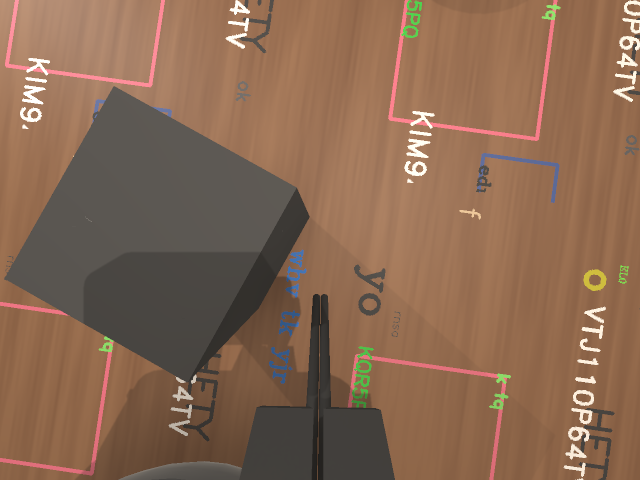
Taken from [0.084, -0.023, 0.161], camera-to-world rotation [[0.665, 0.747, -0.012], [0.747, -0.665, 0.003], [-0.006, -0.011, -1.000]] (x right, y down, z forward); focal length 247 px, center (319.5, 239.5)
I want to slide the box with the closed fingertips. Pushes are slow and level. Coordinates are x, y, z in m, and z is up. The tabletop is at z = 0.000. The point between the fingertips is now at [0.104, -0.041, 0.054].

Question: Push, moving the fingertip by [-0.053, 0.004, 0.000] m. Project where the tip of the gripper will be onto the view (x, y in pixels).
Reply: [246, 207]

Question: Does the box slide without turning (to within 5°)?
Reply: No.
